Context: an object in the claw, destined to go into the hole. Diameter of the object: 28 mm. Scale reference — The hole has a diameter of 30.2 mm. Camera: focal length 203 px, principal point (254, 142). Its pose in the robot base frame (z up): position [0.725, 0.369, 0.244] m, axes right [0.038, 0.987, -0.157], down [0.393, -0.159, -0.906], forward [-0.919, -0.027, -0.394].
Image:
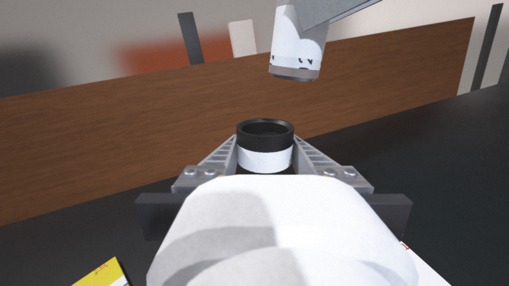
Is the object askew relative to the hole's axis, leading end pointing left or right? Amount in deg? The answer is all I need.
left, 6°
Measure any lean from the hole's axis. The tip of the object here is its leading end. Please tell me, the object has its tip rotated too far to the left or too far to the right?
Too far to the left.
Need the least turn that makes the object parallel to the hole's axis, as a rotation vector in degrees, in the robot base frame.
[6, -1, 0]
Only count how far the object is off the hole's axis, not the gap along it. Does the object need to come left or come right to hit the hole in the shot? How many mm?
Left, 15.1 mm
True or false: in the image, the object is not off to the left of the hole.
True
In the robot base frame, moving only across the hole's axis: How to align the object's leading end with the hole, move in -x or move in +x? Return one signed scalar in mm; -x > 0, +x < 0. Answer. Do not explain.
2.6
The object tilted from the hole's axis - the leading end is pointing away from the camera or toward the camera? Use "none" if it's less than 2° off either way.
none
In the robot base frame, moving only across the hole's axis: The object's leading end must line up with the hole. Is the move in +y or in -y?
-y
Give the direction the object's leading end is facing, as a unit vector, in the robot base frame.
[-0.02, -0.25, -0.97]
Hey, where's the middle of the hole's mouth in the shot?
(265, 126)
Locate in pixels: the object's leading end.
(292, 78)
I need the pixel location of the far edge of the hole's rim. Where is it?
(266, 119)
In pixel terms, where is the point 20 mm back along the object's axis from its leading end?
(298, 39)
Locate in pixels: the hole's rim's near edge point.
(263, 134)
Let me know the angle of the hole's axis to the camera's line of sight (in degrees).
72°
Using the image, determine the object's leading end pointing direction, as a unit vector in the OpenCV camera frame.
[-0.10, 0.91, 0.40]
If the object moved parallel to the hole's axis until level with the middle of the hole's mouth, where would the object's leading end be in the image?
(288, 127)
